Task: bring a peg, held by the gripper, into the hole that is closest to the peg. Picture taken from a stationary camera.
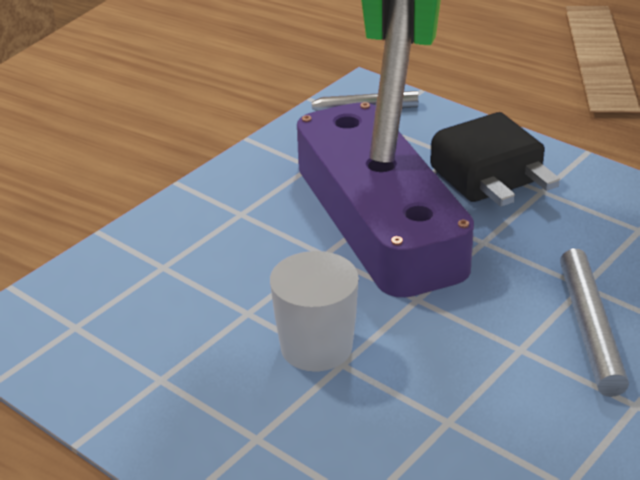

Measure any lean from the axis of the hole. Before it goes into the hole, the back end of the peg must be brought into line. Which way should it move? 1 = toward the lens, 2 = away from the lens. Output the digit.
1
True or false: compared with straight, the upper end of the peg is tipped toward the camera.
False
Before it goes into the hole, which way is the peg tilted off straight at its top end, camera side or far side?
Far side
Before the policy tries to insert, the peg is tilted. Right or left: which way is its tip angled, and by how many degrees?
Left, 7 degrees
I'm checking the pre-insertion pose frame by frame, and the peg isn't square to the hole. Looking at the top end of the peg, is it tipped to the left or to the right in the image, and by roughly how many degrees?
To the right, about 7°
